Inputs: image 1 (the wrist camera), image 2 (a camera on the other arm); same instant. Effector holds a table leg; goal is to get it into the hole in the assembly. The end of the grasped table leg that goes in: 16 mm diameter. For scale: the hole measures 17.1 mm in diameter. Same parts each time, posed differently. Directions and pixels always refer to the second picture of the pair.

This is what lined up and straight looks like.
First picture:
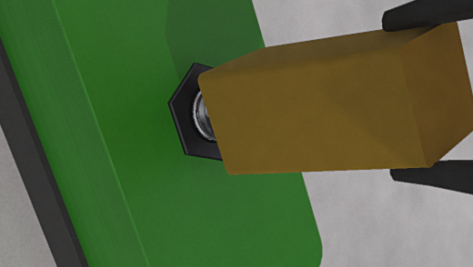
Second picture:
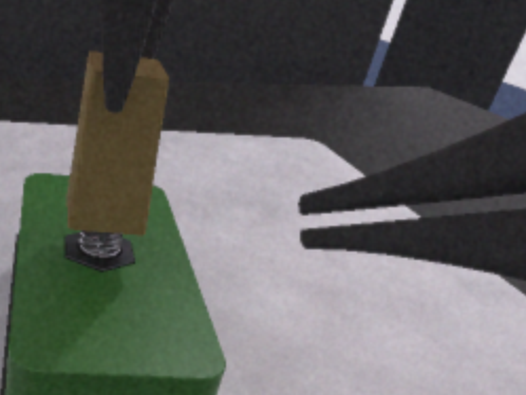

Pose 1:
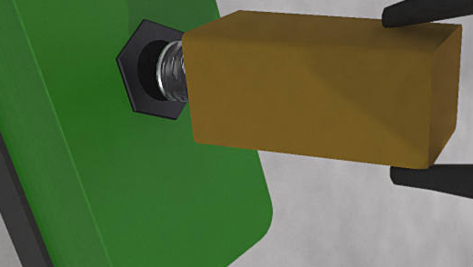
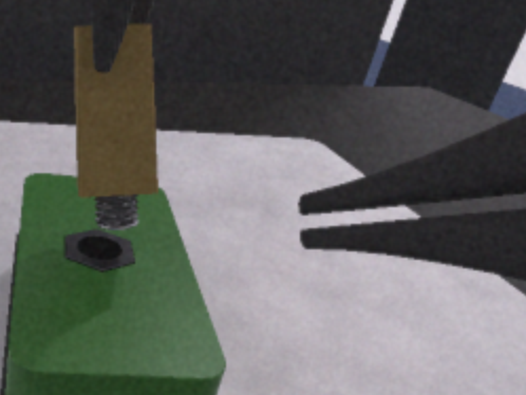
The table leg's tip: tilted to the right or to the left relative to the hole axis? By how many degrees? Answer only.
11° right
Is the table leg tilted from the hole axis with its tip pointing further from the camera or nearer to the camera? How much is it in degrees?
11° nearer
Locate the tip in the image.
(117, 224)
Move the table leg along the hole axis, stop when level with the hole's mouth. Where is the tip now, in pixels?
(112, 249)

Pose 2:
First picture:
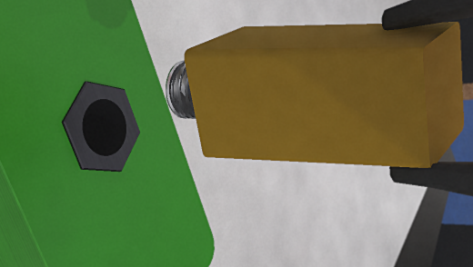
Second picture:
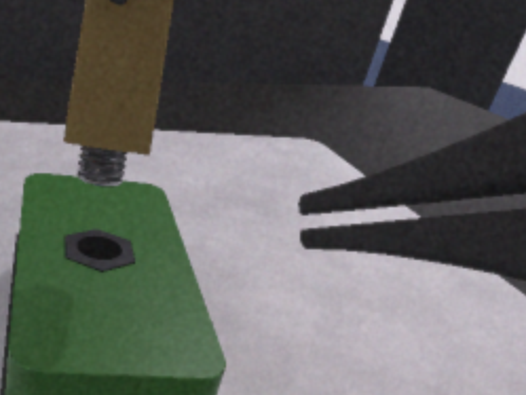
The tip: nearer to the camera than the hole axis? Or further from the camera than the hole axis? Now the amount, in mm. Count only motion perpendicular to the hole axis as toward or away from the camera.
8 mm nearer
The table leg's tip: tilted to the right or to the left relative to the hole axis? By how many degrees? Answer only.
1° left
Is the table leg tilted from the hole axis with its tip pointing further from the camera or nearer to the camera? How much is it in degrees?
6° nearer
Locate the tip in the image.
(99, 179)
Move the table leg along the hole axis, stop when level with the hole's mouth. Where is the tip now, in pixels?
(88, 256)

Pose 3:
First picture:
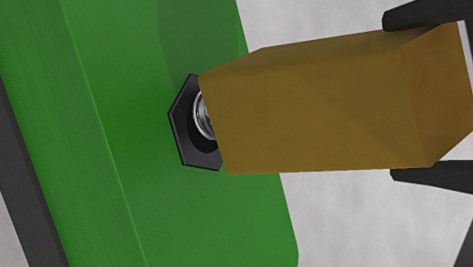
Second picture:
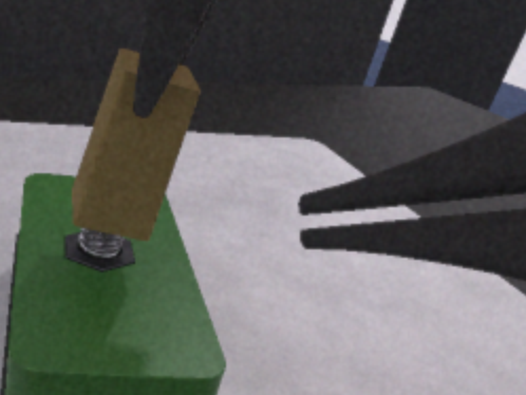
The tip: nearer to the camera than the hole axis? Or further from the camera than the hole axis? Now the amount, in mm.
3 mm nearer
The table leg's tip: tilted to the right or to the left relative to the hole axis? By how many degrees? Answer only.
9° left
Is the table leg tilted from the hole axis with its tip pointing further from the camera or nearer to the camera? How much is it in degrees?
2° further
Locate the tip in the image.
(98, 245)
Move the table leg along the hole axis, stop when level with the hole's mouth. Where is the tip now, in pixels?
(97, 251)

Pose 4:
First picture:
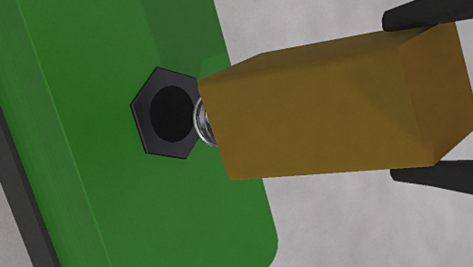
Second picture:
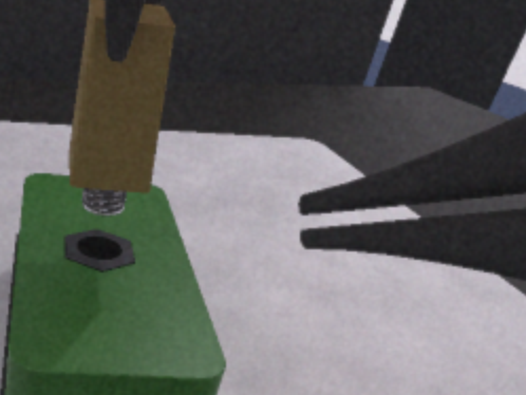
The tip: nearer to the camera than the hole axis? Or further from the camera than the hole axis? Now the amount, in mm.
2 mm further
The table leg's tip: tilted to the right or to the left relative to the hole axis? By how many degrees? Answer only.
0°
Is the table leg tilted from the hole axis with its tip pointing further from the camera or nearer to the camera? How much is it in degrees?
4° further
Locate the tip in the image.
(102, 205)
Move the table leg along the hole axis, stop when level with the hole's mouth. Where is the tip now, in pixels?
(97, 244)
